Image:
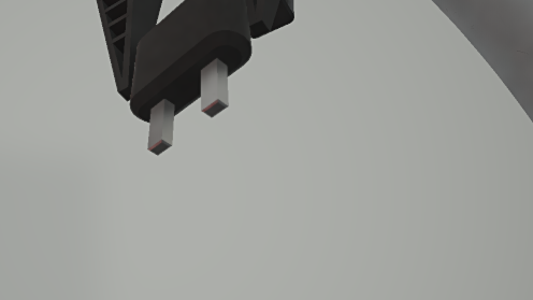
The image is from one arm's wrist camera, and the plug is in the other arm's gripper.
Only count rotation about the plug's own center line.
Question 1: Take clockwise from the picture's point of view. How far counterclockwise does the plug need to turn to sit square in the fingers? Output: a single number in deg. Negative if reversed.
-13

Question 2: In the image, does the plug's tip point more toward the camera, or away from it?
Toward

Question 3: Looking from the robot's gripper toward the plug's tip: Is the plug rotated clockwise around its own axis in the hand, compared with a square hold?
Yes

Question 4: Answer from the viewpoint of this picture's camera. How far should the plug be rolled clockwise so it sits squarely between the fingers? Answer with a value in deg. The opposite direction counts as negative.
+13
